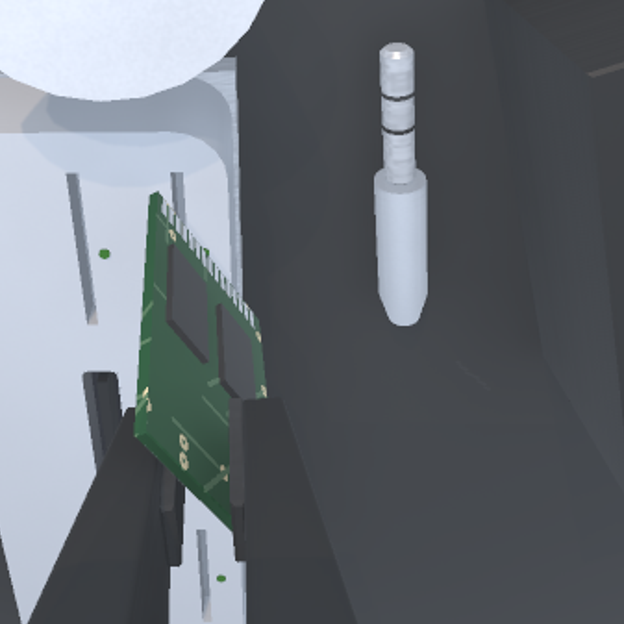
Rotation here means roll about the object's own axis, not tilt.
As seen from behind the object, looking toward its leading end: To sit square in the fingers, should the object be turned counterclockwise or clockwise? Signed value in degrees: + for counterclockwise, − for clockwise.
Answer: -26.1
